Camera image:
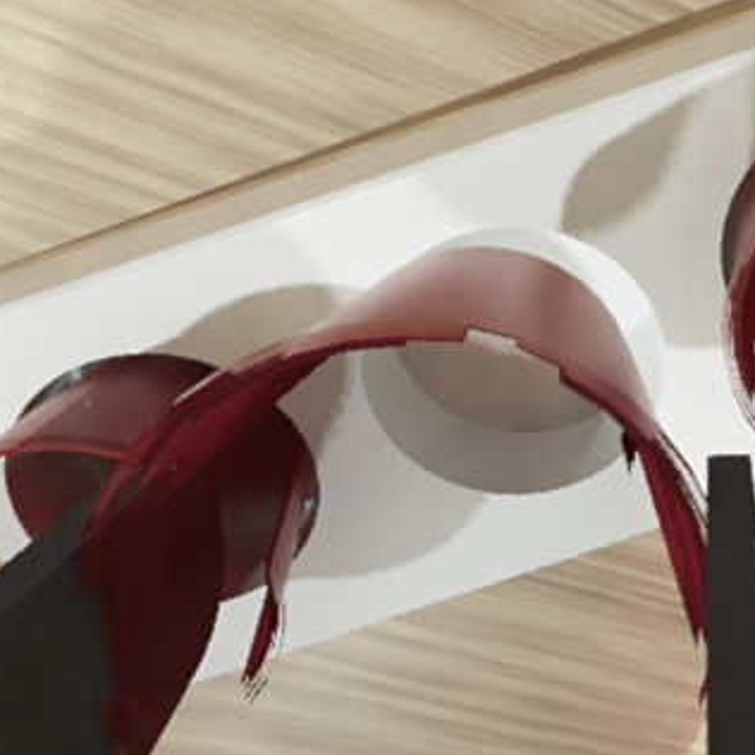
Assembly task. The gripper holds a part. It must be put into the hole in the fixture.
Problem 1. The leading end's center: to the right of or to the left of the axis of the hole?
Left

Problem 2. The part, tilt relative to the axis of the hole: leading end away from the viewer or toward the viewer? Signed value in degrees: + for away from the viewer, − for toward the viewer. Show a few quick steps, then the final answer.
If it were straight, the part would be seen about 31° from end-on
It's seen about 25° from end-on
Its tail end leans 31 - 25 = 6° toward the viewer, so its leading end points away from the viewer
So: +6

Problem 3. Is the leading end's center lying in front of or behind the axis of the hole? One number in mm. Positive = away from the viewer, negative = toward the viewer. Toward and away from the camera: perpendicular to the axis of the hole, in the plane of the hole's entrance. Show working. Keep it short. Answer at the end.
Leading end at (483, 392), hole at (515, 367)
Gap along the axis ≈ 31.9 mm
Pushed straight in, it lands at (506, 295)
Its miss has a component of 68.9 px toward the viewer
Scale that way ≈ 5.28 px/mm
Offset = 68.9 / 5.28 = 13.0 mm
So: -13.0

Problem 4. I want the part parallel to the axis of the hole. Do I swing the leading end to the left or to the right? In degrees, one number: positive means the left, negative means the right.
+1

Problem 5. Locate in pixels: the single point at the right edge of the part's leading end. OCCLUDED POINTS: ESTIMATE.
(632, 418)

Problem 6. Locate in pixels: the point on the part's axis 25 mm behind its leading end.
(456, 482)

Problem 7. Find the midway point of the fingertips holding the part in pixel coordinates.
(464, 514)

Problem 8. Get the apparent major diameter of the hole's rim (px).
304

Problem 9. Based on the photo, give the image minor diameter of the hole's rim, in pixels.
266

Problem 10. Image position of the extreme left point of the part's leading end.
(328, 364)
